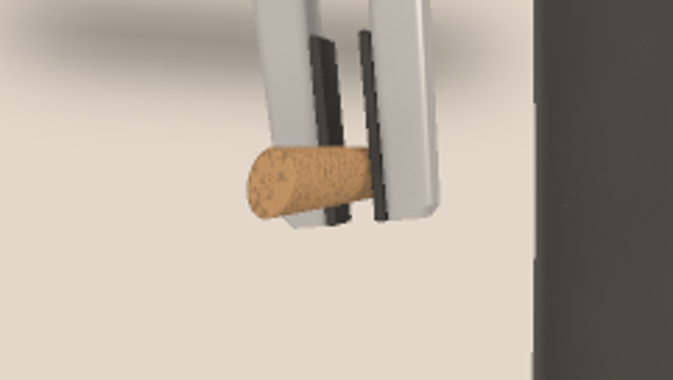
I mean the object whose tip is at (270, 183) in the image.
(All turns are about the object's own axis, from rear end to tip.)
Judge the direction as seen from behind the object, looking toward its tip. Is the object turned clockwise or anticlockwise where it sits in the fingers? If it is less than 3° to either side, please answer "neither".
anticlockwise

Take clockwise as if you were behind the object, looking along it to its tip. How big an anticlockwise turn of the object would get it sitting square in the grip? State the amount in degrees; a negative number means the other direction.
-20.0

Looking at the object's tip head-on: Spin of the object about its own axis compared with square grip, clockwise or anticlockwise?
clockwise

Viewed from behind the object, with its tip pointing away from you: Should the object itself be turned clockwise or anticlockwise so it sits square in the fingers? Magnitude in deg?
clockwise, 20.0°
